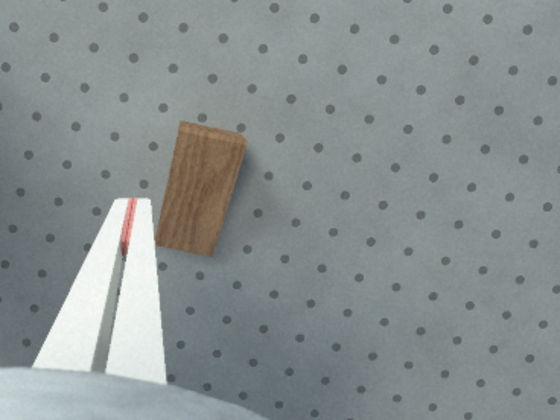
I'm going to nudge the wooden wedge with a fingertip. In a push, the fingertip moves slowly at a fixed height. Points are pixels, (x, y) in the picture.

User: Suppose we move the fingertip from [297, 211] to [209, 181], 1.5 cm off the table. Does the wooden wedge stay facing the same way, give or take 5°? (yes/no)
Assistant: yes
